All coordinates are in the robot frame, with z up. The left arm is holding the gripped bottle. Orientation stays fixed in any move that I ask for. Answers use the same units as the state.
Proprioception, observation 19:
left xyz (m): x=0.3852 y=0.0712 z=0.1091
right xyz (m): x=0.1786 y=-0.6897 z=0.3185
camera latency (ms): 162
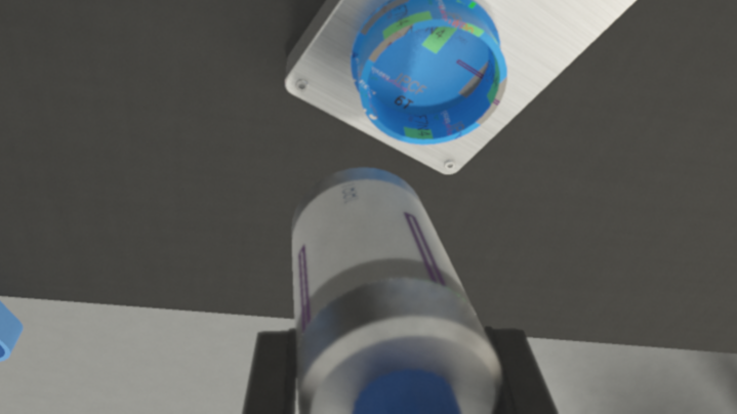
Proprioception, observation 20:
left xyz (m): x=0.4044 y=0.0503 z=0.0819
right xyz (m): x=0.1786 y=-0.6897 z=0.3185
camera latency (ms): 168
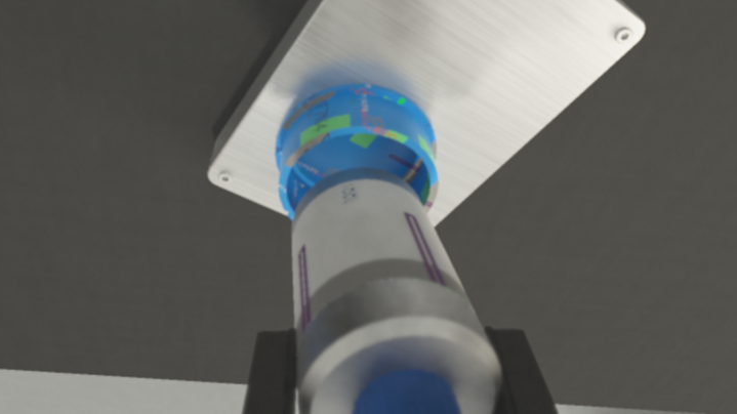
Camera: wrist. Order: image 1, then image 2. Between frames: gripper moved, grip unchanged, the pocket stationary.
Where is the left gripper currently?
x=0.4044 y=0.0503 z=0.0819
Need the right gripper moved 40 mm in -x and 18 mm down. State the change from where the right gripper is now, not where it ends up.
x=-0.0400 y=0.0000 z=-0.0180
